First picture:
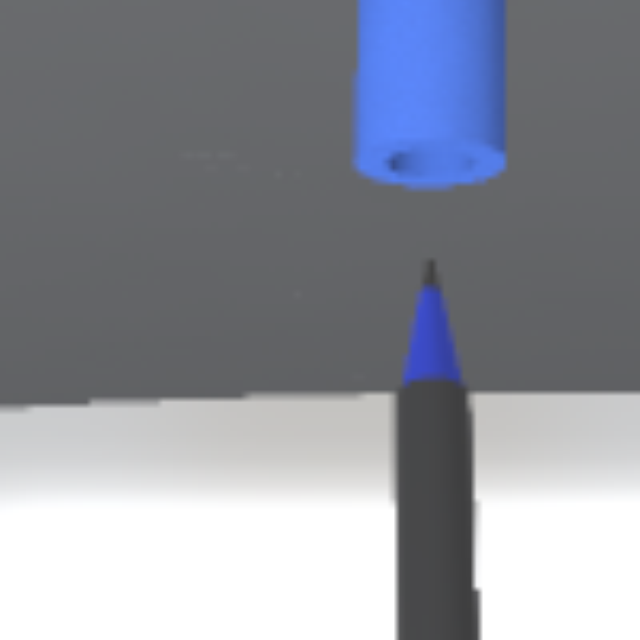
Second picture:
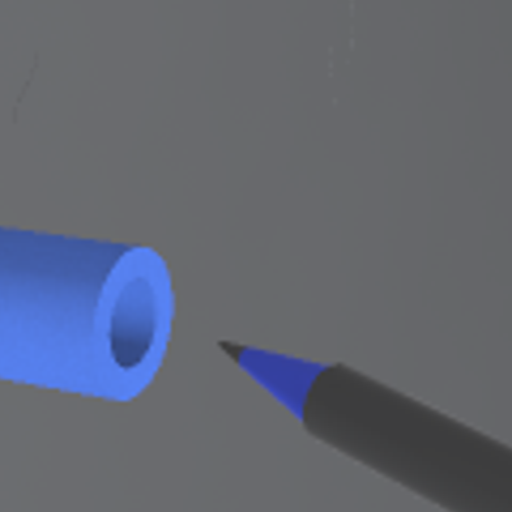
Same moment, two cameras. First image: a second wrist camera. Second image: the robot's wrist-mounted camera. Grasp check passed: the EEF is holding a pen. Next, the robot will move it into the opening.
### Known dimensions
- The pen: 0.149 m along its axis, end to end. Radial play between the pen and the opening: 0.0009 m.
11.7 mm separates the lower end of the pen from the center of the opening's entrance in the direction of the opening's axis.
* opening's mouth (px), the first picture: [431, 163]
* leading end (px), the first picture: [430, 261]
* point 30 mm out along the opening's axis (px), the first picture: [431, 429]
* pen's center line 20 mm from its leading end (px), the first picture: [433, 415]
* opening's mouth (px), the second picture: [133, 323]
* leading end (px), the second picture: [221, 344]
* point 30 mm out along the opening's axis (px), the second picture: [382, 363]
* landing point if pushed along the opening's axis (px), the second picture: [128, 328]
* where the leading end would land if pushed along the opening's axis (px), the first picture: [430, 159]
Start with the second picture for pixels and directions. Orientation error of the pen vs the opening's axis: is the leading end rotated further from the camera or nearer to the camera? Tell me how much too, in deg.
20° further
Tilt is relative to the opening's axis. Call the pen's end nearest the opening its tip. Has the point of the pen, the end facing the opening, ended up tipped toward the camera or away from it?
Away from it
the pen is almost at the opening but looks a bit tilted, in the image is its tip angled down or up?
its tip is angled up.
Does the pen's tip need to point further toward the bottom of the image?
Yes
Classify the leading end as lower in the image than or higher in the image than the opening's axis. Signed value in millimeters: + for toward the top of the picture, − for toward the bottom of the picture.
-0.7
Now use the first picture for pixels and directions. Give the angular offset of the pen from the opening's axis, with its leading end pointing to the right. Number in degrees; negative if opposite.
-1
